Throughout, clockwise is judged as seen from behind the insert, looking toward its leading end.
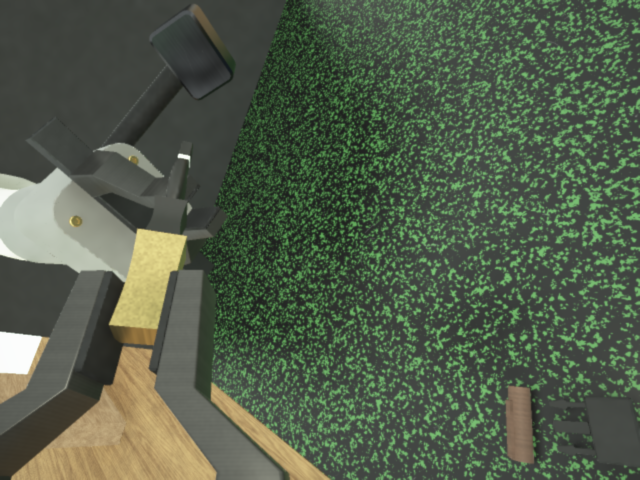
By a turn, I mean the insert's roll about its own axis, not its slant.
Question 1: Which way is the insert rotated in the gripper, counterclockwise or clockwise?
Clockwise
